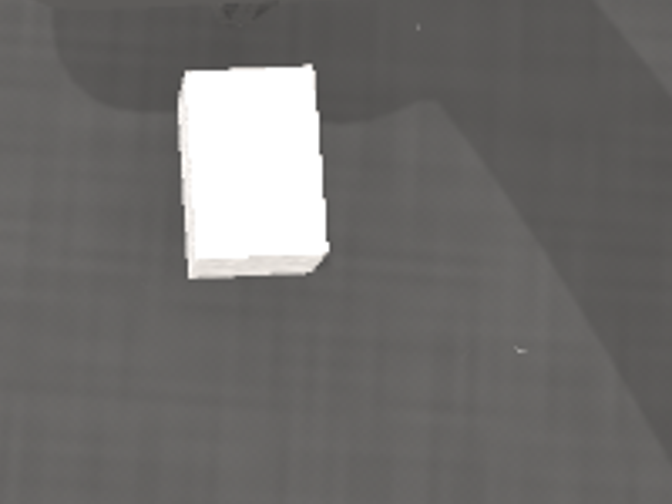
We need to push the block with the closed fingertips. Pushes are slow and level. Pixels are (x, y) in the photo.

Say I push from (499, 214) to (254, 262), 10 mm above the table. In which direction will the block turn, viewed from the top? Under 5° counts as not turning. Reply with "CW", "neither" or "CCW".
CW
